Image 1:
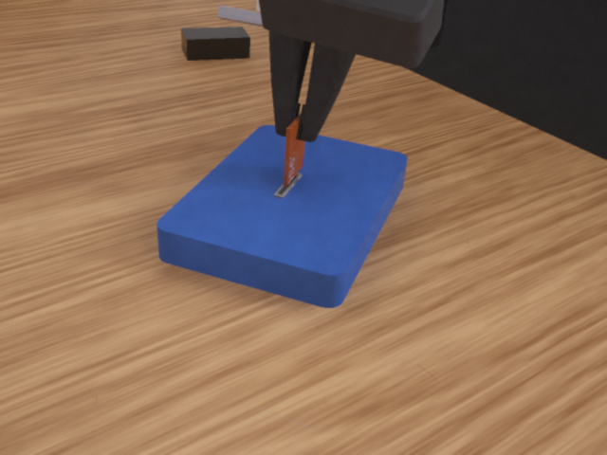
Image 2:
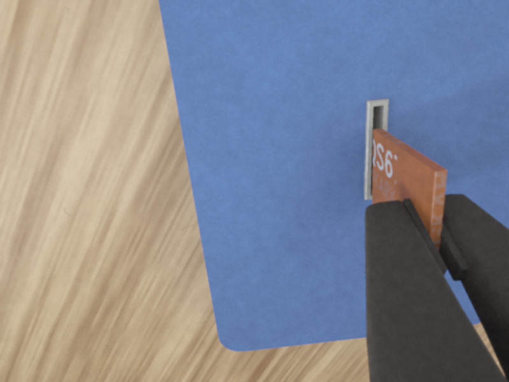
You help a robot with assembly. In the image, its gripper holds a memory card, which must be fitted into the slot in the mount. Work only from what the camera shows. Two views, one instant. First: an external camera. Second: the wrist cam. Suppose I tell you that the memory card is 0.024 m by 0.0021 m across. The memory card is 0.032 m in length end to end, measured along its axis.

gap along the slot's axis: 2 mm
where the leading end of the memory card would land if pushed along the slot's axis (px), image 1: (293, 179)
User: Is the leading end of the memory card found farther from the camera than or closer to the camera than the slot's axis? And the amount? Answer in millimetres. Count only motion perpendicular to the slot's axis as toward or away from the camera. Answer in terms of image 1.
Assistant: 4 mm farther
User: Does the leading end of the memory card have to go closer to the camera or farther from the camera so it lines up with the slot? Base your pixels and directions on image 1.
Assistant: closer
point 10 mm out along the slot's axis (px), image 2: (391, 165)
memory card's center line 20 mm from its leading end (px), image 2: (408, 205)
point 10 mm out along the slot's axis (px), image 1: (289, 166)
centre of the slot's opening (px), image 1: (288, 183)
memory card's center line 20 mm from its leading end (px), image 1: (295, 141)
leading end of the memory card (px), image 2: (376, 173)
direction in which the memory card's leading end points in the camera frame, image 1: [-0.07, 0.83, 0.56]
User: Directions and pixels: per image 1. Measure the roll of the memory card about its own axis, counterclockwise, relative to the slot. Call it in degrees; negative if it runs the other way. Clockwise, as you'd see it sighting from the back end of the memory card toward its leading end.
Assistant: +1
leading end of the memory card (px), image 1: (293, 175)
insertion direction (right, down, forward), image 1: [-0.06, 0.84, 0.54]
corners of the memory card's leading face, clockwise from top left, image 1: (299, 165), (303, 166), (287, 186), (283, 185)
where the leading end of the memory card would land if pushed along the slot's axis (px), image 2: (373, 170)
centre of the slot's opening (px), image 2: (376, 152)
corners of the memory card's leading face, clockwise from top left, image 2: (373, 129), (381, 128), (379, 213), (371, 214)
